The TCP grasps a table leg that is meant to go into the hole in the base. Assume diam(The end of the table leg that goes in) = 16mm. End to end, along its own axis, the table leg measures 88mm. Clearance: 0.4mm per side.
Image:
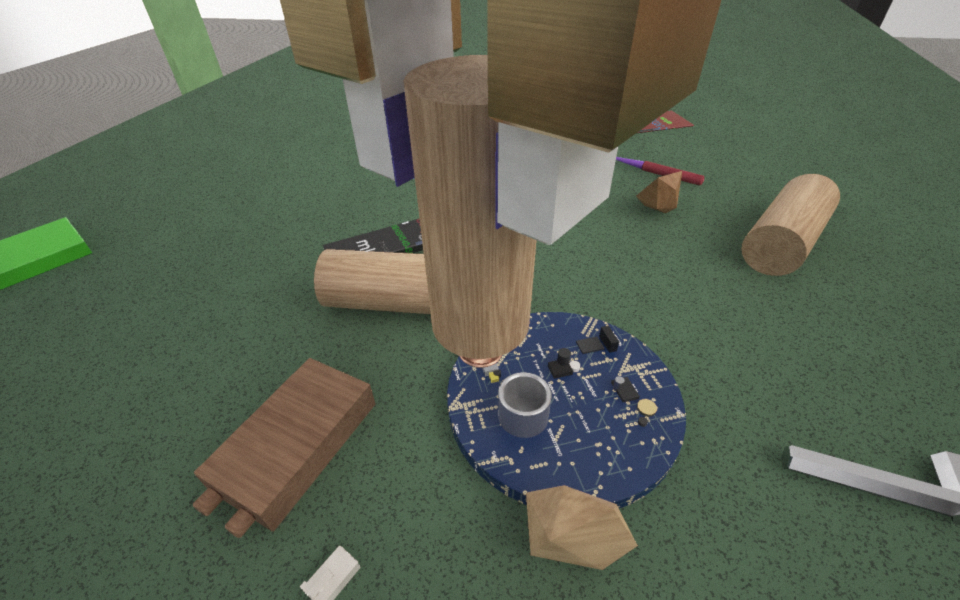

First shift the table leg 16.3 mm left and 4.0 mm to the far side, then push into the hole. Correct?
Not yet. That move goes the wrong way. Shift the table leg 16.3 mm right and 4.0 mm to the far side. Then guide it straight in.
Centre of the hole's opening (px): (524, 392)
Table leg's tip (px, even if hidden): (480, 350)
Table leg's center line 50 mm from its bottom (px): (478, 228)
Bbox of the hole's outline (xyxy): [503, 375, 546, 410]
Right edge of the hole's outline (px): (546, 393)
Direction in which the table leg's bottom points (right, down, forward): [0.03, 0.72, 0.69]
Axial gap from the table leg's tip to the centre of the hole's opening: 27.5 mm
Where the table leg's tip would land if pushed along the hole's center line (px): (482, 399)
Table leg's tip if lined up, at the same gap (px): (528, 343)
